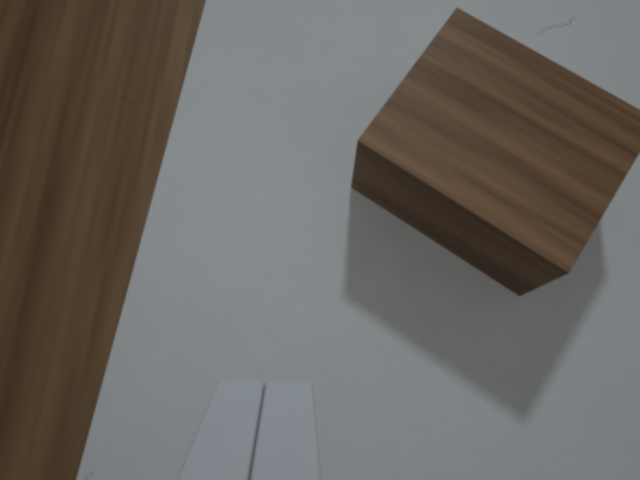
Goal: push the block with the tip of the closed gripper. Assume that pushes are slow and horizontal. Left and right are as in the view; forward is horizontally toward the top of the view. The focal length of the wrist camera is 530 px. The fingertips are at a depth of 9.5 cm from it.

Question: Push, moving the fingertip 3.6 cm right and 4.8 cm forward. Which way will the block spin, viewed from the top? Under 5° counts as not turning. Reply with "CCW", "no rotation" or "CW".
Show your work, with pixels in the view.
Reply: The push goes from [266, 409] to [447, 163].
In the view, it goes mostly up.
The center of mass is at [489, 157].
The push's line passes left of the center of mass.
Pushing up, left of the center of mass, turns it clockwise.
Answer: CW

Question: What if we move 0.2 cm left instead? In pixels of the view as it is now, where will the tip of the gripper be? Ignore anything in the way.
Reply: [252, 409]

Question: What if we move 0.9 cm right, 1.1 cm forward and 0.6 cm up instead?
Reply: [313, 345]
